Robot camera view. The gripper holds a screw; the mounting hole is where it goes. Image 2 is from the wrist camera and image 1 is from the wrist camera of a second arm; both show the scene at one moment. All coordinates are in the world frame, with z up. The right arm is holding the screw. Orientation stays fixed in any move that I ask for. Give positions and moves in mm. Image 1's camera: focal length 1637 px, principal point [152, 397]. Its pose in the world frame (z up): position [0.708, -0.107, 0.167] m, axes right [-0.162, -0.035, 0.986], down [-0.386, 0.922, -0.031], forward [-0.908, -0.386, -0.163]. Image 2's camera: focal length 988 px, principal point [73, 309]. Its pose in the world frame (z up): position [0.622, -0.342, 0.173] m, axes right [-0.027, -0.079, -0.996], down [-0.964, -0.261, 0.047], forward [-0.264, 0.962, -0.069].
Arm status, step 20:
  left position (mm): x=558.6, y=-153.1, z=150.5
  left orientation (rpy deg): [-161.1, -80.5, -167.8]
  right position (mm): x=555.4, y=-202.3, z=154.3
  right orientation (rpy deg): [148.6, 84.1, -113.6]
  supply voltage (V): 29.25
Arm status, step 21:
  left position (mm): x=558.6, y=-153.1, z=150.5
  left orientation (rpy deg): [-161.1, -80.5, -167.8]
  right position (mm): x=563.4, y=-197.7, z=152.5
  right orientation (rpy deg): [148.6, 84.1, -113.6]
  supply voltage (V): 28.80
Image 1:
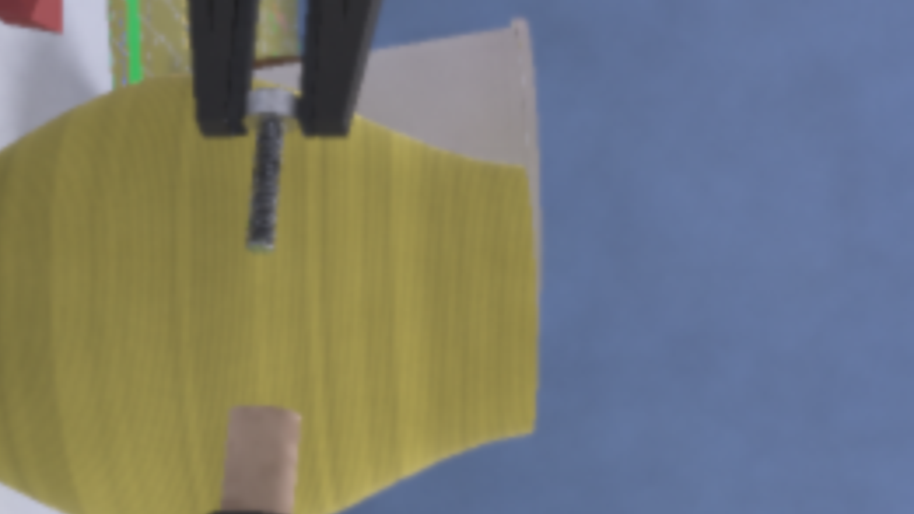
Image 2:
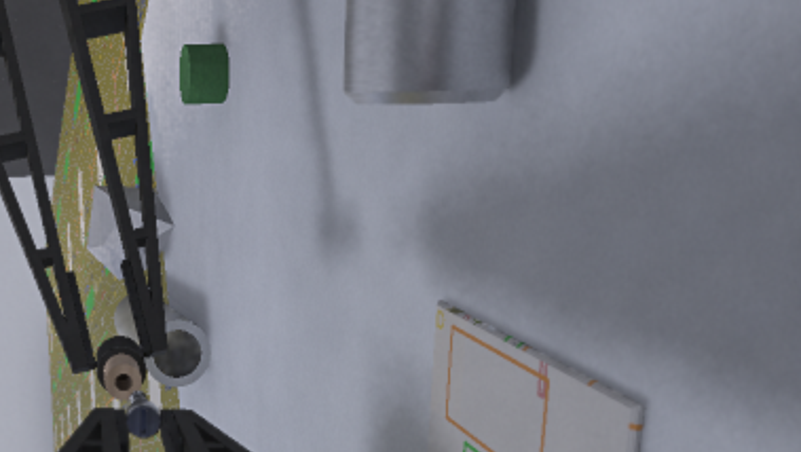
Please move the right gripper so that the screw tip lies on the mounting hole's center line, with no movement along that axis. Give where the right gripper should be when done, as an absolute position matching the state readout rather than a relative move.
x=562.7, y=-197.6, z=154.4
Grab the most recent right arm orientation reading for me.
[148.6, 84.1, -113.6]
